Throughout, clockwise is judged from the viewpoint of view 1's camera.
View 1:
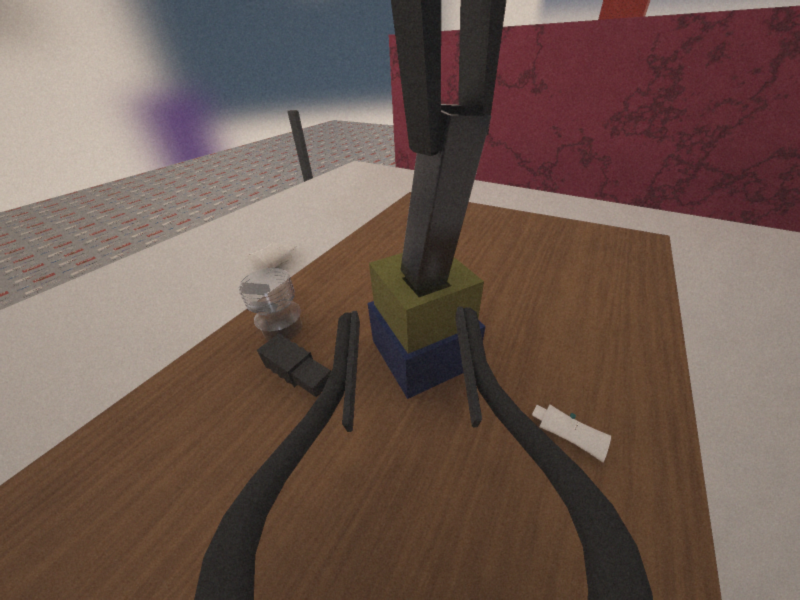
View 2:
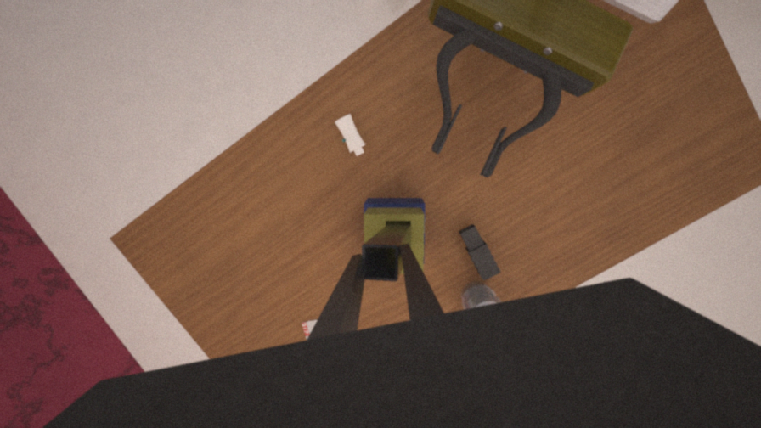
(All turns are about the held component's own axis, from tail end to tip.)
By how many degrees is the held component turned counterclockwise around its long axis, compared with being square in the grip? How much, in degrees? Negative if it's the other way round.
-13
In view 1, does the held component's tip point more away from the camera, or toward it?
Away
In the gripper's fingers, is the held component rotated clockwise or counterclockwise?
Clockwise
